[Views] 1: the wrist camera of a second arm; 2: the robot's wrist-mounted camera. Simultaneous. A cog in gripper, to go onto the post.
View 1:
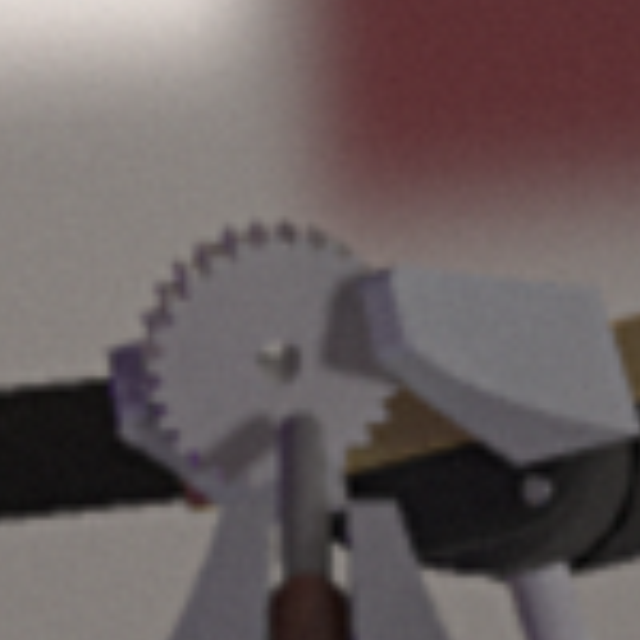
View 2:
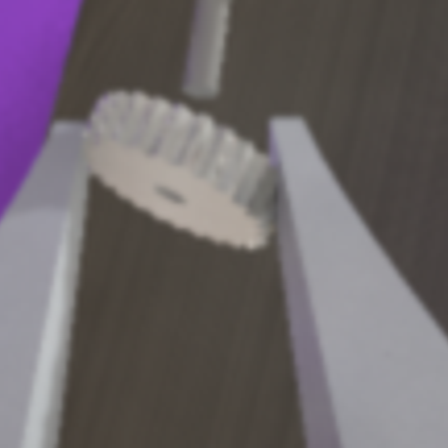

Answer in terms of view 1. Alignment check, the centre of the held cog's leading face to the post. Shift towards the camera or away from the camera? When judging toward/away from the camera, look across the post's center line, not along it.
away
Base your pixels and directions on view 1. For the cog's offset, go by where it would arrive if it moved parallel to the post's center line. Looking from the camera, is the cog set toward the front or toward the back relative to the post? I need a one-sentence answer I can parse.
It is set toward the front.
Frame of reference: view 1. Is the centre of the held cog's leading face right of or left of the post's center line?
left
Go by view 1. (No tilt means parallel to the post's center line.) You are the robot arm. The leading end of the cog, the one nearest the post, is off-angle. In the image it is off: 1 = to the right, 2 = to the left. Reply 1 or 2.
1
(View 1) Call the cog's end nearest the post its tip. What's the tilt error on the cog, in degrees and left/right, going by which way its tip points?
14.7° right
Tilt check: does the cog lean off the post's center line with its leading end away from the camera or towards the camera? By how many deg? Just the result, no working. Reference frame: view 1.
towards, 5.5 degrees
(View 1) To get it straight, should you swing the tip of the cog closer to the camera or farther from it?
farther
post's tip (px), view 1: (301, 431)
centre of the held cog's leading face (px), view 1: (279, 363)
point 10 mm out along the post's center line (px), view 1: (299, 395)
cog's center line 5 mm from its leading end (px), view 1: (270, 351)
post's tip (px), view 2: (199, 91)
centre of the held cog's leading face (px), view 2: (190, 147)
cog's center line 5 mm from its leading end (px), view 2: (178, 173)
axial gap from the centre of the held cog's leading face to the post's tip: 7.6 mm
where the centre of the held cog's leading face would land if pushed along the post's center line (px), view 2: (197, 105)
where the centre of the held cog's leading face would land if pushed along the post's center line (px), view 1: (279, 390)
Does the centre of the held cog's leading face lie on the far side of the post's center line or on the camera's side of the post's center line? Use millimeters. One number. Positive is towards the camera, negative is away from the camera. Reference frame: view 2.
-6.6
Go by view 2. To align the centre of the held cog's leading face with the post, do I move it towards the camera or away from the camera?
towards
